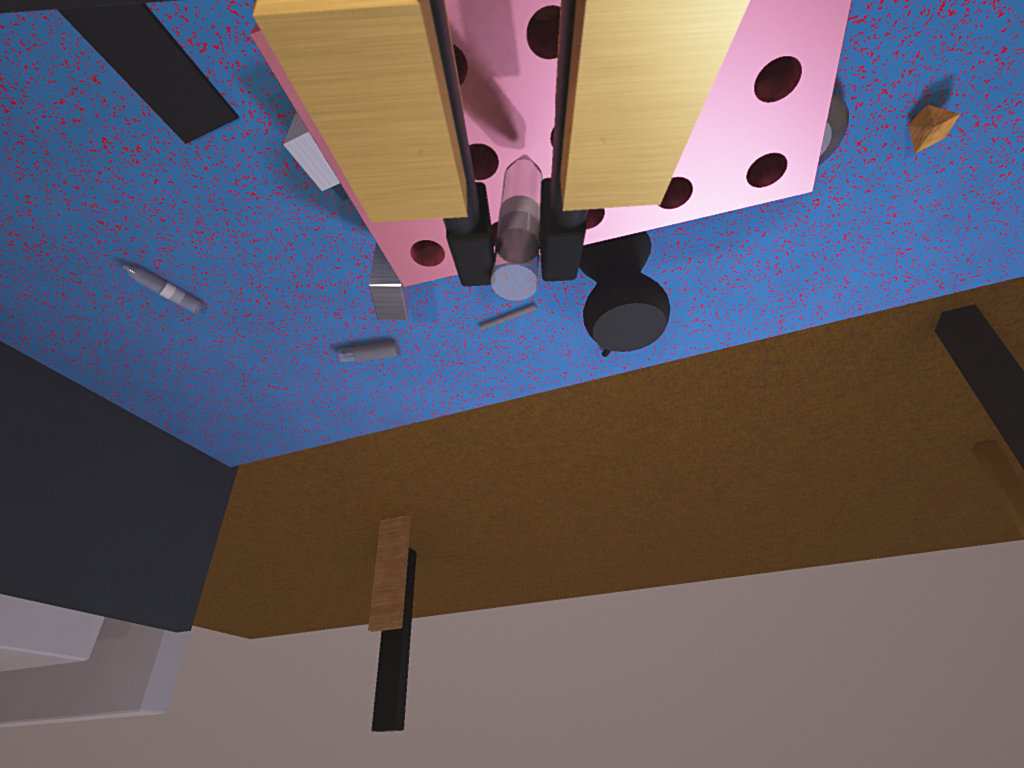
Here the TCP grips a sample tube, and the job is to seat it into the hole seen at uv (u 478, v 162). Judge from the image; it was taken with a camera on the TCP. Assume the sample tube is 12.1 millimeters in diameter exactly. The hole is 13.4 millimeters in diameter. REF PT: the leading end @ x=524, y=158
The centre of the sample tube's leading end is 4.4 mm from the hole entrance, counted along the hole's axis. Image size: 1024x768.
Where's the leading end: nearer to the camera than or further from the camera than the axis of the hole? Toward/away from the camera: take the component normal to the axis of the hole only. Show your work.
Leading end at x=524, y=158, hole at x=478, y=162
Gap along the axis ≈ 4.4 mm
Pushed straight in, it lands at x=524, y=151
Its miss has a component of 9.8 px nearer to the camera
Scale that way ≈ 2.82 px/mm
Offset = 9.8 / 2.82 = 3.5 mm
=> Nearer

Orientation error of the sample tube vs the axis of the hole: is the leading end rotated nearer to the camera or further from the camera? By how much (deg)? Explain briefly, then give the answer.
If it were straight, the sample tube would be seen about 32° from end-on
It's seen about 30° from end-on
Its rear end leans 32 - 30 = 2° nearer to the camera, so its leading end points further from the camera
=> 2° further
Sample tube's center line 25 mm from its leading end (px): x=521, y=205
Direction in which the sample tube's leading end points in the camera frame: [0.06, -0.79, 0.61]
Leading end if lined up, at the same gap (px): x=478, y=170
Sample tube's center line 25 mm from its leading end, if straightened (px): x=528, y=207
